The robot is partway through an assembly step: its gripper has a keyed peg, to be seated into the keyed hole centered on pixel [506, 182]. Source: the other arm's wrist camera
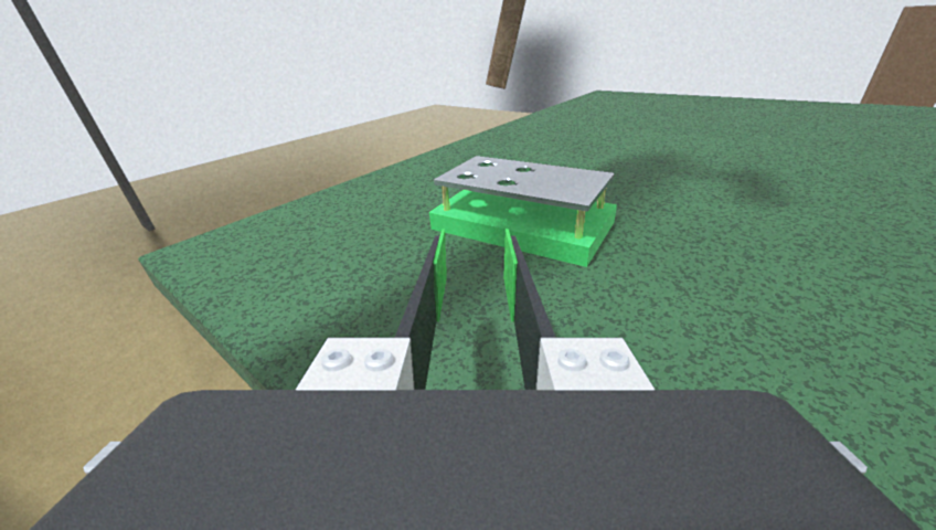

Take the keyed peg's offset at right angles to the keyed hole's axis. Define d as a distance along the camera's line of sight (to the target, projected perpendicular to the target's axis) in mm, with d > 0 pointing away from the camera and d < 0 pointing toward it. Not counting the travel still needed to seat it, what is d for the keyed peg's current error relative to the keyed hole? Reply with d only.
9
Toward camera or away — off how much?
9 mm away from the camera.
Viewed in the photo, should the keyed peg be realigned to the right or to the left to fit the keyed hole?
Right
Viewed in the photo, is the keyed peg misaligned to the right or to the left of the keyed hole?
Left
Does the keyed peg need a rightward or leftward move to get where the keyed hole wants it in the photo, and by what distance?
Rightward, 7 mm
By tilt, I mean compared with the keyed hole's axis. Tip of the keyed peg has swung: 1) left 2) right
1
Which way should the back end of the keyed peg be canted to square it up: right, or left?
It should be canted left.
